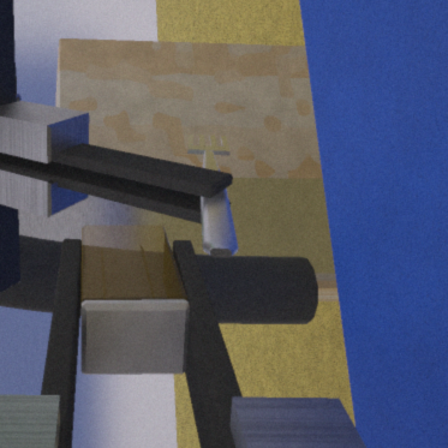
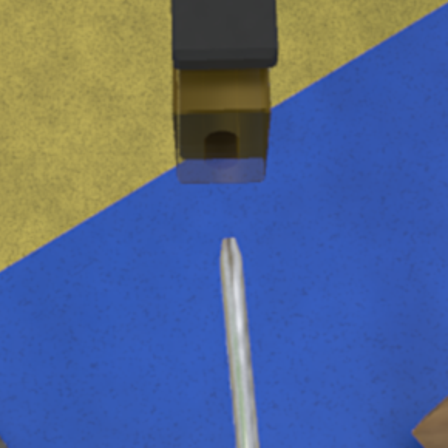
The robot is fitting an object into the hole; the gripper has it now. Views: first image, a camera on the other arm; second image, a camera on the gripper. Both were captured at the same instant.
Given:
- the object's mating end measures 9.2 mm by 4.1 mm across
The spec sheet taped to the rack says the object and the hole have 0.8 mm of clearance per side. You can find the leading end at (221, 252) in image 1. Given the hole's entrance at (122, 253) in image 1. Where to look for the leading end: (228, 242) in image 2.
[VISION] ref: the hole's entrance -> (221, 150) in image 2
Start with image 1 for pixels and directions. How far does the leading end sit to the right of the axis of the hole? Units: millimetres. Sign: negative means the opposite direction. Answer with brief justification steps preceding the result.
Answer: Leading end at (221, 252), hole at (122, 253)
Gap along the axis ≈ 3.4 mm
Pushed straight in, it lands at (223, 258)
Its miss has a component of 94.9 px to the right
Scale that way ≈ 4.04 px/mm
Offset = 94.9 / 4.04 = 23.5 mm
Answer: +23.5
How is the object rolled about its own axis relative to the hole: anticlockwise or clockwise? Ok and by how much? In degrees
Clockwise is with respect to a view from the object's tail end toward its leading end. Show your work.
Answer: Across its leading end, its midline runs from (210, 252) to (231, 253)
Matched to the hole, that would run from (210, 252) to (231, 253)
So it's rolled about 0°
Answer: 0°
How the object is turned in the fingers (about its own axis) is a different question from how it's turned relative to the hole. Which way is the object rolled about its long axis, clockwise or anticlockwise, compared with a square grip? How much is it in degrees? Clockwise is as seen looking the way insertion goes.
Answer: 1° clockwise
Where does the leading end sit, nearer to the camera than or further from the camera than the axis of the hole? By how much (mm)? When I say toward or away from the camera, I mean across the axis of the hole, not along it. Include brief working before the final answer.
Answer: Image 1: leading end at (221, 252), hole at (122, 253)
Image 2: leading end at (228, 242), hole at (221, 150)
Let g be the gap along the axis, d the offset away from image 1's camera, and s the offset to the right in image 1
s ≈ 23.5 mm
In image 1 it looks -3.4 mm out along the axis: 0.42 g - 0.89 d + 0.16 s = -3.4
In image 2 it looks 17.1 mm out along the axis: 0.83 g + 0.19 d + 0.53 s = 17.1
Solving: g = 3.4 mm, d = 9.6 mm
Answer: 9.6 mm further
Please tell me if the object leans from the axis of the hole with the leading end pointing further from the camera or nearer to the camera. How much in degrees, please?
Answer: 7° nearer
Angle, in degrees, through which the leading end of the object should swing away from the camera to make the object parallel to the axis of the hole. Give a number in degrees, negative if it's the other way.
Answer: +7
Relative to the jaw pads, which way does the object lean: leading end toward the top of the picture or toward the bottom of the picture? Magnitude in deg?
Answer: 5° up
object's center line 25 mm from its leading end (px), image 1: (217, 222)
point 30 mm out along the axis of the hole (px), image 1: (116, 209)
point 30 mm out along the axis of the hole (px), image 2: (226, 319)
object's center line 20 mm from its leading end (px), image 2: (238, 344)
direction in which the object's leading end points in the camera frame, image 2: [-0.08, -0.98, 0.18]
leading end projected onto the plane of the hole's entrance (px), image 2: (228, 227)
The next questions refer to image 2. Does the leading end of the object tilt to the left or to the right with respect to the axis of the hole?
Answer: left
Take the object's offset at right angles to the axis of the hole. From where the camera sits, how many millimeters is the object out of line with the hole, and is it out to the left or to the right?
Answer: 0.8 mm, to the right
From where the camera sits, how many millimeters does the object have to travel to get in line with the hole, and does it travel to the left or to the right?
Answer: 0.8 mm, to the left
